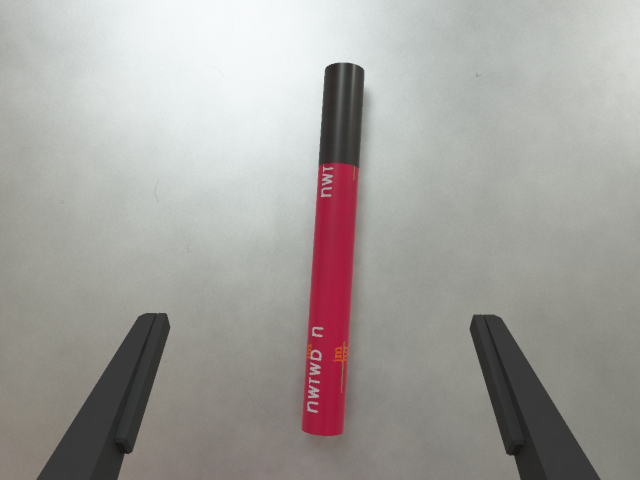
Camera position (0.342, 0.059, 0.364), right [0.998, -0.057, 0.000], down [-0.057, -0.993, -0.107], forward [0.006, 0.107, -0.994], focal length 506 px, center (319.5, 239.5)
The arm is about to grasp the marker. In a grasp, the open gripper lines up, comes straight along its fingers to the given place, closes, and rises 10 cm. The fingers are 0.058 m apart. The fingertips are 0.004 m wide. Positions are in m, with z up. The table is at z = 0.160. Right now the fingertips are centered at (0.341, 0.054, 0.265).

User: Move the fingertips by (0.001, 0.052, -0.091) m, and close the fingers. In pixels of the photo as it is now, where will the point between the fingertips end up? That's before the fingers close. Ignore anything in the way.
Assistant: (313, 170)

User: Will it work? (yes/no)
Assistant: no

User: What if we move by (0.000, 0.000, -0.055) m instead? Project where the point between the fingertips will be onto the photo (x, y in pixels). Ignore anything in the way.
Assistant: (319, 310)

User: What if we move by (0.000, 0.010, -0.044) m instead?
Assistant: (317, 276)

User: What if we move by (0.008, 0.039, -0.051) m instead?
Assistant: (339, 180)
